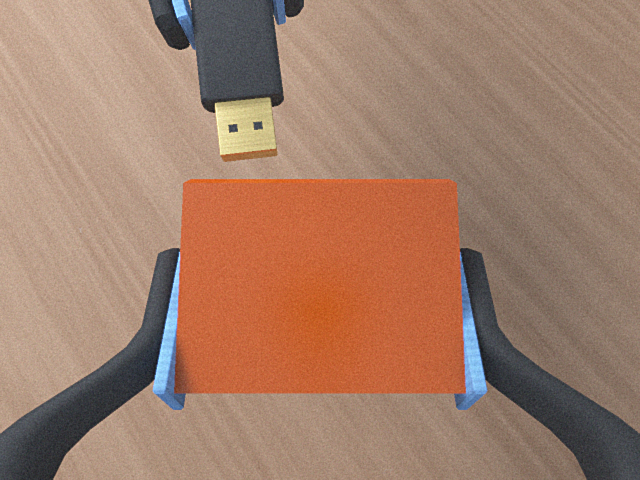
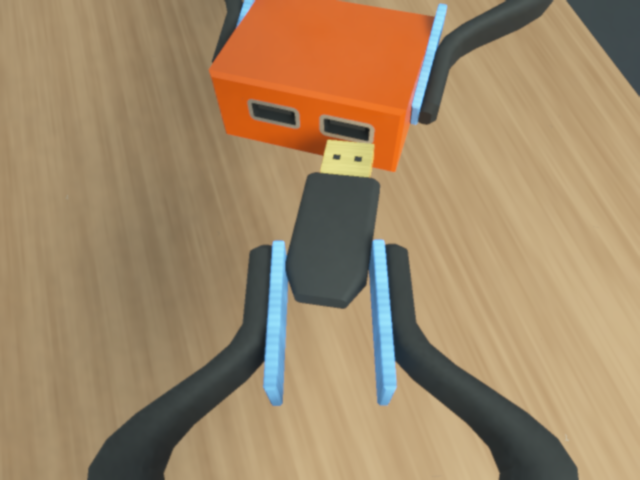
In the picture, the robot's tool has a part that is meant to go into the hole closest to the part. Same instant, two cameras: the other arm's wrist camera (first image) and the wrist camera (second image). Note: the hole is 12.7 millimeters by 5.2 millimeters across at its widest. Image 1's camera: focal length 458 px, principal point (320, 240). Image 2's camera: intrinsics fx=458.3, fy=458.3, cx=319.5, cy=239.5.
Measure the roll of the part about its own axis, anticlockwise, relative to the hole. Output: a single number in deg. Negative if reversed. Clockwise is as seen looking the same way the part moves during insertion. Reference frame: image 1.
3
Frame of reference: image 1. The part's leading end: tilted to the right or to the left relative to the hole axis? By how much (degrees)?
right, 8 degrees
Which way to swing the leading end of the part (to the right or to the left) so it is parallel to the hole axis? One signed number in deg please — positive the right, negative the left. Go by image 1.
-8
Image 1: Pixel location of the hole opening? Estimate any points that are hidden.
(264, 189)
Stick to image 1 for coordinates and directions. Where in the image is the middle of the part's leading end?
(249, 156)
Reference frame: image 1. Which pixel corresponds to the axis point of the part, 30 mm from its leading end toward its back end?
(234, 27)
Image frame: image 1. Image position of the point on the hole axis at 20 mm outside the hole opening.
(266, 102)
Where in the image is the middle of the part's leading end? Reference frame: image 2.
(350, 147)
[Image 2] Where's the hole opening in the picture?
(346, 129)
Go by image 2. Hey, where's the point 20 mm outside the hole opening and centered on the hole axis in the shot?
(323, 186)
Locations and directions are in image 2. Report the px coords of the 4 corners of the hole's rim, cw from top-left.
(323, 117), (370, 127), (368, 141), (323, 131)
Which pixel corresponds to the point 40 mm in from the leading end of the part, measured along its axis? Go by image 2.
(323, 286)
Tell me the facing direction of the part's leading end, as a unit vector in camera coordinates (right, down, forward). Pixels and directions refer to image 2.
[0.18, -0.83, 0.52]
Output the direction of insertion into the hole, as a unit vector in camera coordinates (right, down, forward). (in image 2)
[0.31, -0.82, 0.49]
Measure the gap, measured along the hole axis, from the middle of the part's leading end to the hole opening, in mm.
7.1 mm
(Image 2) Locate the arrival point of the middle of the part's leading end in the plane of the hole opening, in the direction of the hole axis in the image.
(358, 128)
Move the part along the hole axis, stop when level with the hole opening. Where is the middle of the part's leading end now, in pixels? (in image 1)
(249, 188)
